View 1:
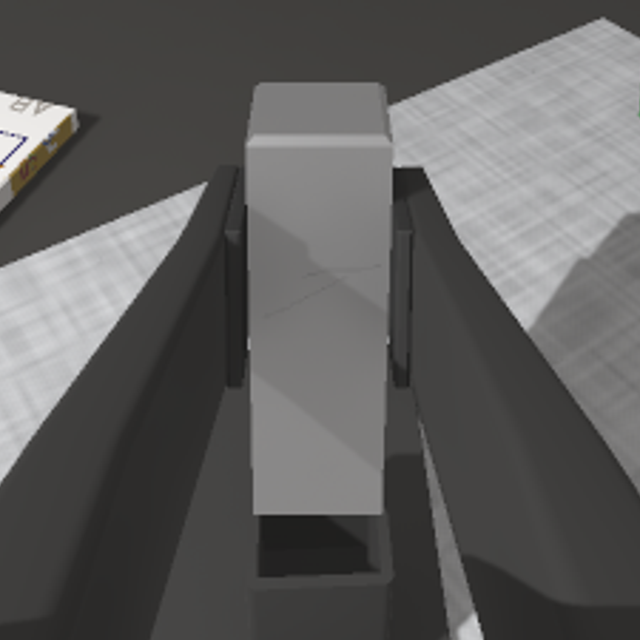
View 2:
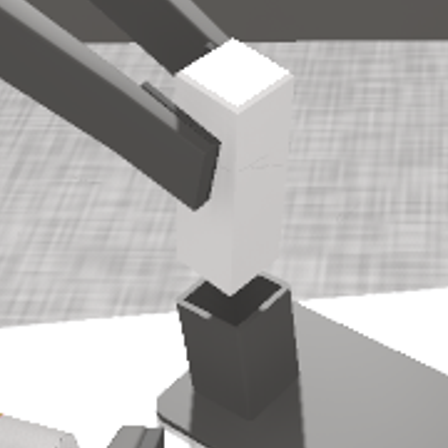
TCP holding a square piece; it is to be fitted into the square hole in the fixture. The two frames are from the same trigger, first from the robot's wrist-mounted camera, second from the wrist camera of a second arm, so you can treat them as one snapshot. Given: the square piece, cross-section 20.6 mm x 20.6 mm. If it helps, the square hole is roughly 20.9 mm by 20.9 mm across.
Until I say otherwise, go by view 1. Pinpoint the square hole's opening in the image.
(317, 517)

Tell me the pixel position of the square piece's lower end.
(317, 472)

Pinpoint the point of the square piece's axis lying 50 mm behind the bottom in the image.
(319, 215)

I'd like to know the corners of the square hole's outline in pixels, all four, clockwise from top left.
(259, 466), (371, 462), (381, 572), (257, 577)

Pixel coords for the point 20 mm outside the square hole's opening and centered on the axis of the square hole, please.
(317, 444)

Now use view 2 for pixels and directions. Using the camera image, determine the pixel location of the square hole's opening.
(233, 293)

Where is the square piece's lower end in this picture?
(228, 260)

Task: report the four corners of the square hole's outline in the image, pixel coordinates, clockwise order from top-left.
(182, 299), (229, 260), (283, 286), (236, 327)

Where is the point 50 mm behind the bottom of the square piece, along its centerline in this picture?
(233, 128)

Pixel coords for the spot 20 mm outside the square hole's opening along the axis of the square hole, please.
(225, 240)

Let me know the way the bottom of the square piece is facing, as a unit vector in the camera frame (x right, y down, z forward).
[-0.09, 0.68, 0.73]

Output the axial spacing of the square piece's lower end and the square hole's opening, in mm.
13 mm

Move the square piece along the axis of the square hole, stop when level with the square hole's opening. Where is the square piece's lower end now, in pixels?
(233, 293)

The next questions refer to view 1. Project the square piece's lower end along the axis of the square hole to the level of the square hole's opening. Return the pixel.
(317, 517)

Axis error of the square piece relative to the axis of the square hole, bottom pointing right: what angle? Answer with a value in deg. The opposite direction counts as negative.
0

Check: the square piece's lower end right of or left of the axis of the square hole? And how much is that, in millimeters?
0 mm

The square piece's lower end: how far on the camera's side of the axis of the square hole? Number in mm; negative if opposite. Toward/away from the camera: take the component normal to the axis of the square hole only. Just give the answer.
0

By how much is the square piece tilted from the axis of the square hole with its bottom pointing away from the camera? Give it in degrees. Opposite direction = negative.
-11

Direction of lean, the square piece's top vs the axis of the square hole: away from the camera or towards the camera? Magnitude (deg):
away, 11°

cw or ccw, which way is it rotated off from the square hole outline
cw

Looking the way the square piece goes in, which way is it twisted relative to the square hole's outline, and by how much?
Clockwise, 2°

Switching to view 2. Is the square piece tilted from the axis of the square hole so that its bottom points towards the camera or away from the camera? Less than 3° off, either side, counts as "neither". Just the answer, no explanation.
away

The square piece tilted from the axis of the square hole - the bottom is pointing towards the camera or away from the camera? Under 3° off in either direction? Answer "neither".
away
